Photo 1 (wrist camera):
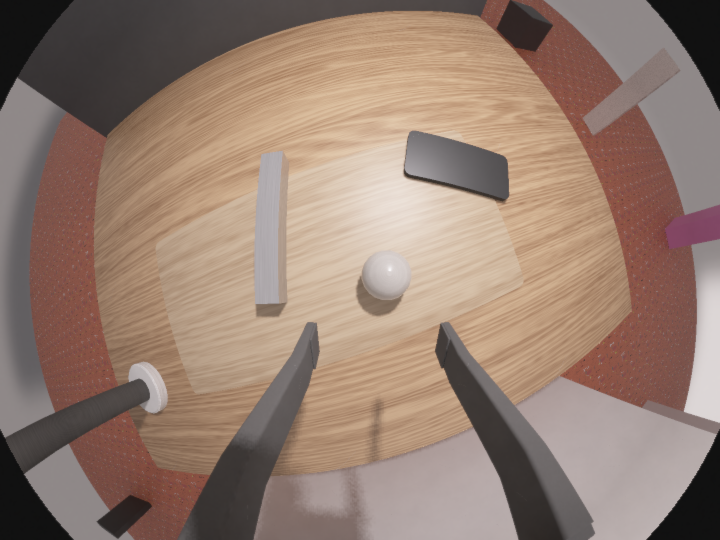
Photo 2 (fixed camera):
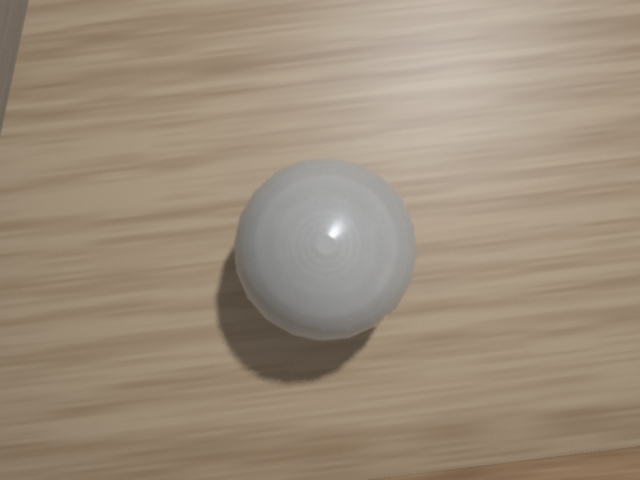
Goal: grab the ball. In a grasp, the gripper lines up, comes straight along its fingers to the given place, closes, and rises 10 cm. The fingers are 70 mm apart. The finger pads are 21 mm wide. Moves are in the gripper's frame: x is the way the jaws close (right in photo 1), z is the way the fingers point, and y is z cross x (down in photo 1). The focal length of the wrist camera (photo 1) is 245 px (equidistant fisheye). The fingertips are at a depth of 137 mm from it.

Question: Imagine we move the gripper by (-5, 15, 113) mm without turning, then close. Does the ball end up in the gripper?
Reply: No

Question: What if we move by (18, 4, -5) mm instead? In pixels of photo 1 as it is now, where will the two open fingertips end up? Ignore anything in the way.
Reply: (349, 349) and (466, 345)

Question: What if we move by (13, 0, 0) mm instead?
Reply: (339, 338) and (456, 336)

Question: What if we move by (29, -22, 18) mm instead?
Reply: (368, 291) and (475, 290)

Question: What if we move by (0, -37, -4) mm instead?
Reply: (312, 281) and (449, 282)
